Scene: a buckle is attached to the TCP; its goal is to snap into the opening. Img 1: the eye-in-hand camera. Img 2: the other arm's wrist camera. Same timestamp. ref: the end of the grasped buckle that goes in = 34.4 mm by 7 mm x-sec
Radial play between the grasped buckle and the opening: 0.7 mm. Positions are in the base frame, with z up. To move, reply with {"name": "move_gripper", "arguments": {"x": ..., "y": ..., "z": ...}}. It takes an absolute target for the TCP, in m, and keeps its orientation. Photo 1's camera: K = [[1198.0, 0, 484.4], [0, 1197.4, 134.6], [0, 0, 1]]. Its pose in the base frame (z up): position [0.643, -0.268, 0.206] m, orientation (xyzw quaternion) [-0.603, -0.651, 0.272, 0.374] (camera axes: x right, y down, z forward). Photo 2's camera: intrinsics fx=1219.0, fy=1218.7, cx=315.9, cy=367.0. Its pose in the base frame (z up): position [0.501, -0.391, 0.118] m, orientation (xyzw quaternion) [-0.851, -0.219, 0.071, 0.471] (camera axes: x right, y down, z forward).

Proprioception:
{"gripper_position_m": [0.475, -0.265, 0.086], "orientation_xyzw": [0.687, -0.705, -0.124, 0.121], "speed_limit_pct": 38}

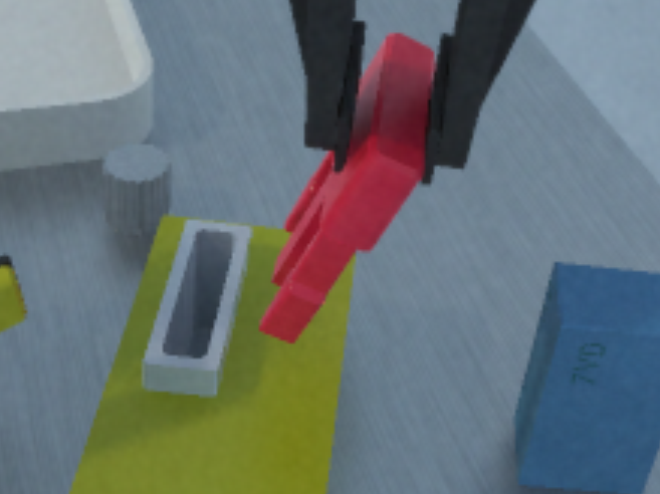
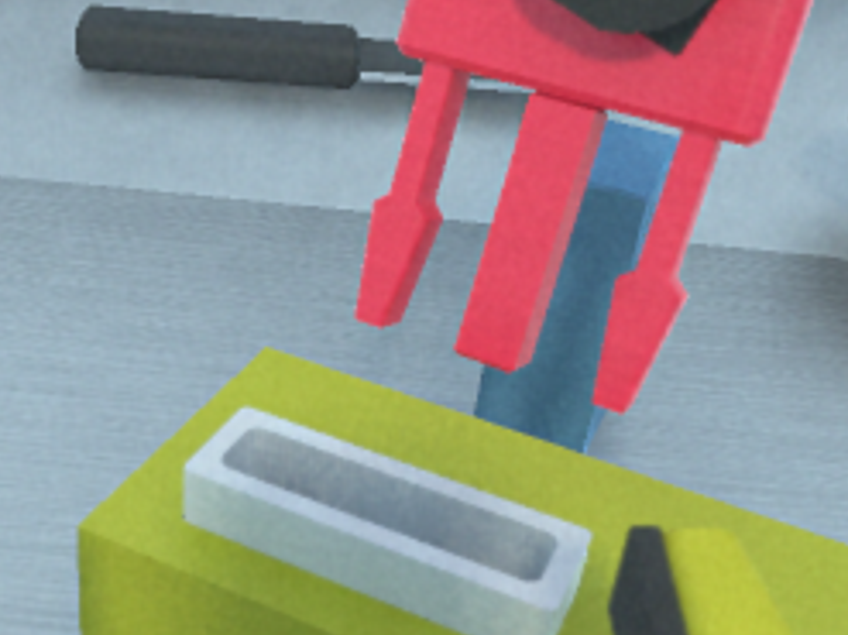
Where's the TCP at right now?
[0.475, -0.265, 0.086]
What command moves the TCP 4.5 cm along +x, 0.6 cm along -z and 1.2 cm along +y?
{"name": "move_gripper", "arguments": {"x": 0.520, "y": -0.253, "z": 0.080}}
